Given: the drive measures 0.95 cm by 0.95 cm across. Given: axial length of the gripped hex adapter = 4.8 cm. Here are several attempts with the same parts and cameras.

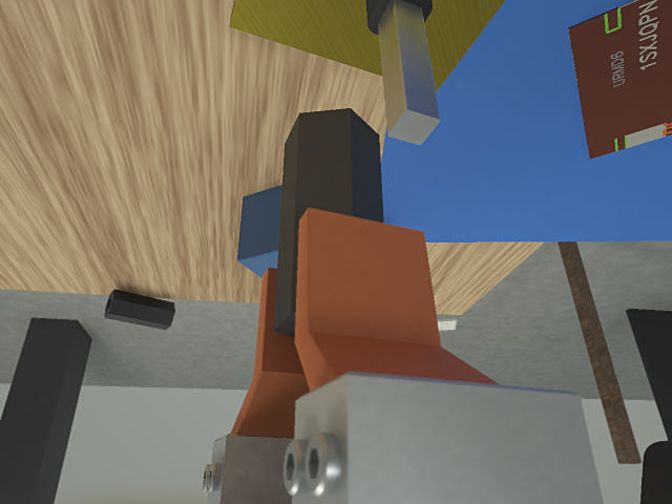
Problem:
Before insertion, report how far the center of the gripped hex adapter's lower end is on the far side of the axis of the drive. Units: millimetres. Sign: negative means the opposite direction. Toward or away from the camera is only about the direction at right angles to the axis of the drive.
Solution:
0.3
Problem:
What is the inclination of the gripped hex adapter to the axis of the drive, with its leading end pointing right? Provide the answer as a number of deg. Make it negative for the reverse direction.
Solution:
1
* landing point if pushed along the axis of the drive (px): (331, 136)
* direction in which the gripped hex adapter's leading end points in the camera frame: [0.00, -0.90, 0.44]
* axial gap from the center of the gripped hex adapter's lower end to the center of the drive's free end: 0.7 mm

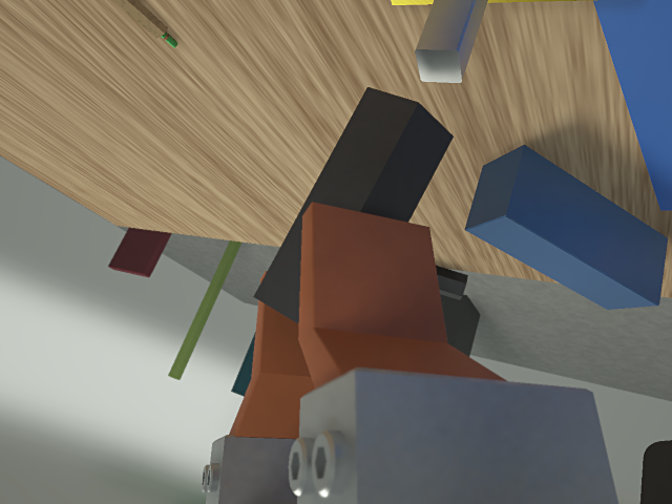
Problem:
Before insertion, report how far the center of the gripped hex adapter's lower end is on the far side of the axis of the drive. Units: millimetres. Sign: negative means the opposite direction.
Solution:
2.2
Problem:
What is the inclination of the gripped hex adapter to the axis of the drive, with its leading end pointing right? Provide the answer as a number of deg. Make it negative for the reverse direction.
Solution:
8
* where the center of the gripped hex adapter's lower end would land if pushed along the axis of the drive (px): (422, 68)
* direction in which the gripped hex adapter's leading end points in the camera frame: [0.47, -0.88, 0.06]
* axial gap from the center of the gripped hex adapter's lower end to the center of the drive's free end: 14.1 mm

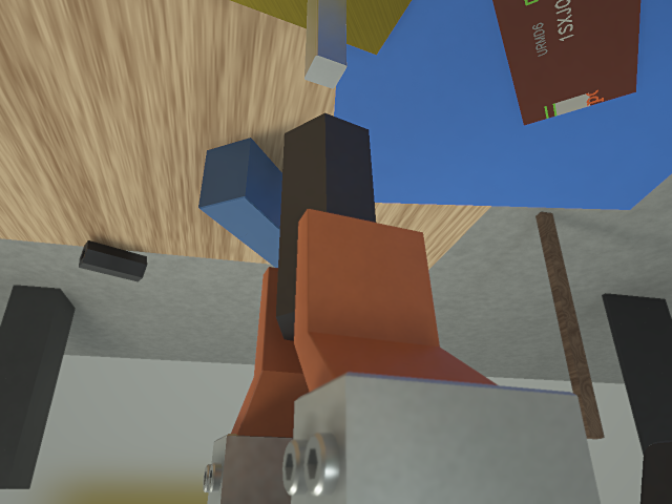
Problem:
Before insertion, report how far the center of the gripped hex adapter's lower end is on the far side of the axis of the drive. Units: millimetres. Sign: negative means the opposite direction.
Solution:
-3.8
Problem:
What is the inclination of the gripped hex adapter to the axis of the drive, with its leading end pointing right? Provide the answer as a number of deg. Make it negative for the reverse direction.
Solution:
-1
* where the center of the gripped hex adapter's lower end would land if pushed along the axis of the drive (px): (328, 62)
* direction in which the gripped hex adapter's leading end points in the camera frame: [-0.02, -0.85, 0.52]
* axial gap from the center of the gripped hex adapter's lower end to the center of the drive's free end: 29.5 mm

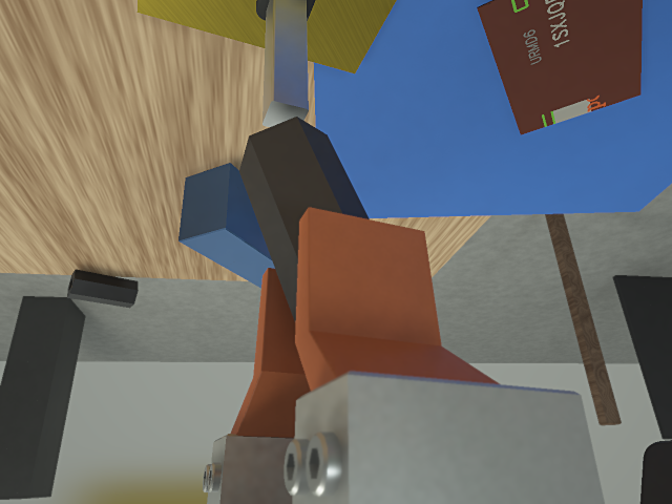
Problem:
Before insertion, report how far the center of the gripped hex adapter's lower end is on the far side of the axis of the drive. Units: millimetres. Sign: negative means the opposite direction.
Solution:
1.8
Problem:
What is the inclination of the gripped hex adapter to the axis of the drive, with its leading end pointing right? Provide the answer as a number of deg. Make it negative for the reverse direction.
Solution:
-19
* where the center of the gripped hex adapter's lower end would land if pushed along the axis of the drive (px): (283, 122)
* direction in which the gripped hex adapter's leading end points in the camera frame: [-0.36, -0.82, 0.44]
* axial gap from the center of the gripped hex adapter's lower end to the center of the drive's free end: 9.2 mm

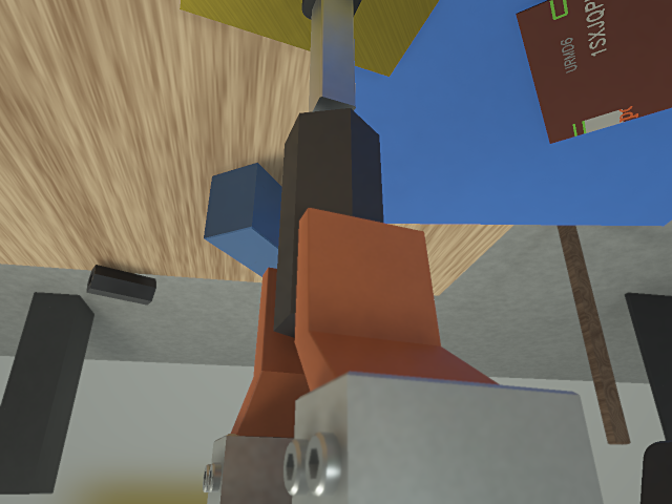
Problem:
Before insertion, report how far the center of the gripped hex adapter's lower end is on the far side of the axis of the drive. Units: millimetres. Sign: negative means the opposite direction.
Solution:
0.0
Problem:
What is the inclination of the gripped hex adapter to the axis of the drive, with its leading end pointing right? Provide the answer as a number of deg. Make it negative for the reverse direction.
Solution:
0
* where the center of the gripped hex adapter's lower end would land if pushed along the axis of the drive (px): (331, 114)
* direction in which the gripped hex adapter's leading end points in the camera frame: [0.00, -0.90, 0.44]
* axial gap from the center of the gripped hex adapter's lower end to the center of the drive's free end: 7.8 mm

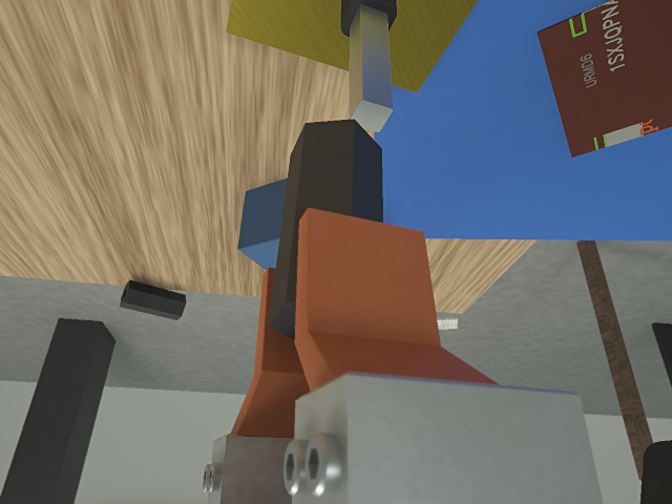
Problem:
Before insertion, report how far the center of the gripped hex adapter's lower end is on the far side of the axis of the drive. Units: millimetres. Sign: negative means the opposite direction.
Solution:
-3.9
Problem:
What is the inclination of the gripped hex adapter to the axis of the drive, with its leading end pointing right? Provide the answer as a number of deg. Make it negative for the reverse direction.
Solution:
1
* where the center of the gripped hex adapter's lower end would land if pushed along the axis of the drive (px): (336, 106)
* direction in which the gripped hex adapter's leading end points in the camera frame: [0.04, -0.83, 0.55]
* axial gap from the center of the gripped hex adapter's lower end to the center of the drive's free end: 15.7 mm

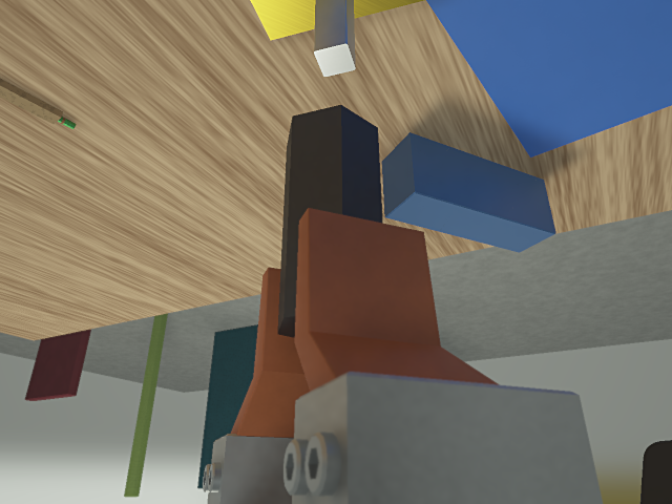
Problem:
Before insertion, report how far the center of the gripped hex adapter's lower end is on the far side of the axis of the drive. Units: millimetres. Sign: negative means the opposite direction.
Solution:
-4.2
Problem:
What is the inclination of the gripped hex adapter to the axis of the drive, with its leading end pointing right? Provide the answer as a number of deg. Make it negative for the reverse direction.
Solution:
0
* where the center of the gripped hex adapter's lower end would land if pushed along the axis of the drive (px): (331, 48)
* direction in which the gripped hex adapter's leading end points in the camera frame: [0.00, -0.90, 0.43]
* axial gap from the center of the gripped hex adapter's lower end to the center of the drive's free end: 29.9 mm

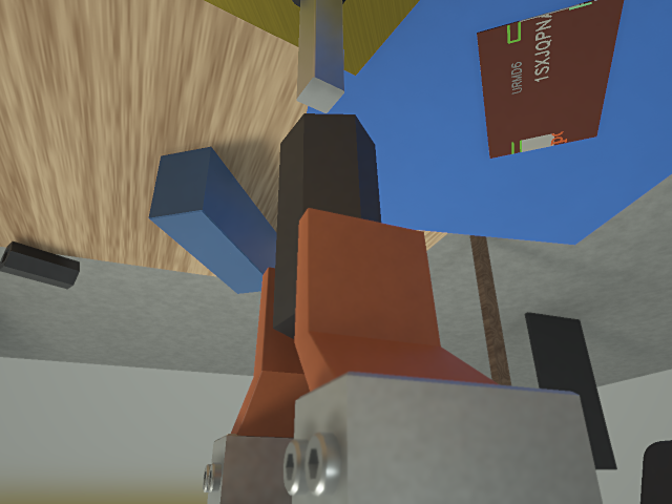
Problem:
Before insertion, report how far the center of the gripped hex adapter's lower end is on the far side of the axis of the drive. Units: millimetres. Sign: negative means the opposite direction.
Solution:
0.0
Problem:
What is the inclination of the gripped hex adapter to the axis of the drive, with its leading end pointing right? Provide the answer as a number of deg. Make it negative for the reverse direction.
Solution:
-1
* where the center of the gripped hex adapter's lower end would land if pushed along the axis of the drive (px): (328, 96)
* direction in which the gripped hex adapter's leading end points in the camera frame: [-0.02, -0.88, 0.48]
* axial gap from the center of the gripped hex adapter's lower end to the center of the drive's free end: 15.5 mm
